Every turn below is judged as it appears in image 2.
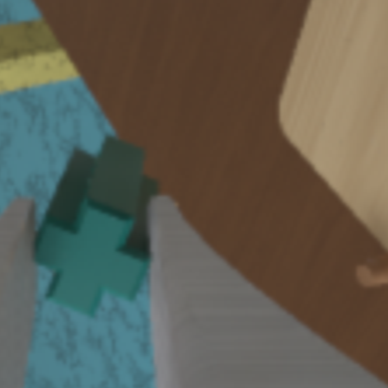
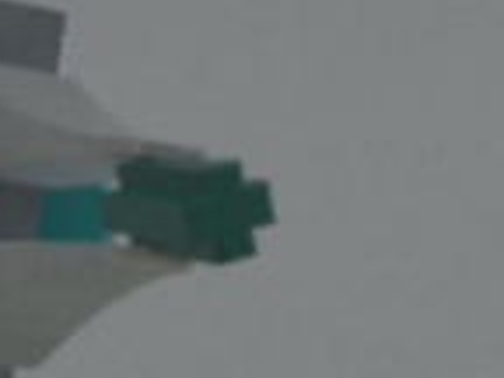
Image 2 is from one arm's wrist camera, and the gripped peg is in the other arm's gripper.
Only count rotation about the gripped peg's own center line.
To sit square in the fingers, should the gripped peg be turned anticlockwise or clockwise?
clockwise
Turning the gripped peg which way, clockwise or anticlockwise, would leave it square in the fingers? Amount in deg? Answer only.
clockwise, 22 degrees
